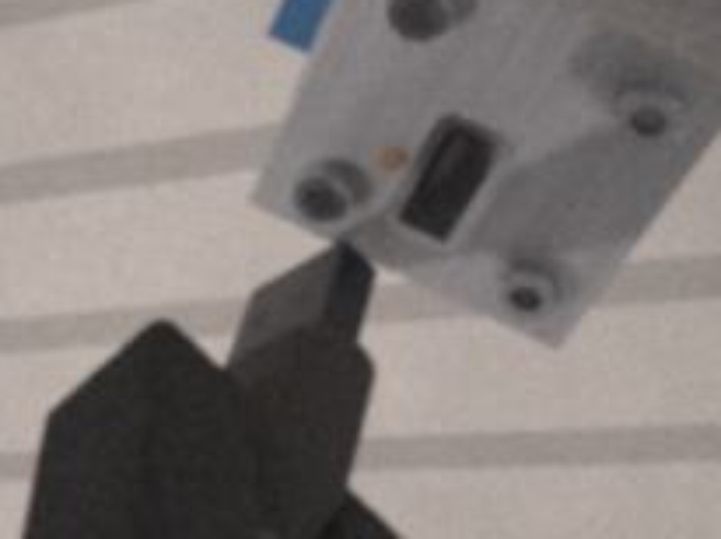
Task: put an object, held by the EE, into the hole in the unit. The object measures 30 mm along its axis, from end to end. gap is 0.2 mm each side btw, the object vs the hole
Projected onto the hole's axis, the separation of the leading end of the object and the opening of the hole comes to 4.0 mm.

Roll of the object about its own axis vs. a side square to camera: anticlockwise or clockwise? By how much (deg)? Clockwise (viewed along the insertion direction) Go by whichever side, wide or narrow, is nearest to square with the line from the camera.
32.4° clockwise

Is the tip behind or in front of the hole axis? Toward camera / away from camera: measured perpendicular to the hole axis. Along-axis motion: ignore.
behind

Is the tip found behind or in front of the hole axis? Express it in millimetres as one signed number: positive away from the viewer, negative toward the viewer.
11.7

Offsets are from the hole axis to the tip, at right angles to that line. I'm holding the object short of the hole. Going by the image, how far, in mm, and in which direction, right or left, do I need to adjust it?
8.9 mm, right

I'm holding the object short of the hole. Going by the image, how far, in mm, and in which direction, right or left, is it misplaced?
8.9 mm, left

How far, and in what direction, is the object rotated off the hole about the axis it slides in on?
24.8 degrees clockwise

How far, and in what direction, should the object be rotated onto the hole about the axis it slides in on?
24.8 degrees counterclockwise

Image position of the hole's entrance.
x=448, y=185

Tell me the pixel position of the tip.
x=314, y=279

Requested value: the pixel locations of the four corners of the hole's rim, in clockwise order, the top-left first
x=451, y=123, x=504, y=148, x=445, y=243, x=394, y=219

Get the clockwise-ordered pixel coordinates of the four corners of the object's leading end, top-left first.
x=251, y=289, x=345, y=235, x=380, y=270, x=285, y=321

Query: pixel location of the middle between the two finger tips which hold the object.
x=233, y=488

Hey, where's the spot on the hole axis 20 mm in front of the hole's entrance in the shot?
x=408, y=356

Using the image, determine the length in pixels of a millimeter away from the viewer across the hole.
9.0

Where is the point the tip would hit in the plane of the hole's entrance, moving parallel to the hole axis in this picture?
x=324, y=249

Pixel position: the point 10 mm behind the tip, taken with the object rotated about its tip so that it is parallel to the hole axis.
x=287, y=362
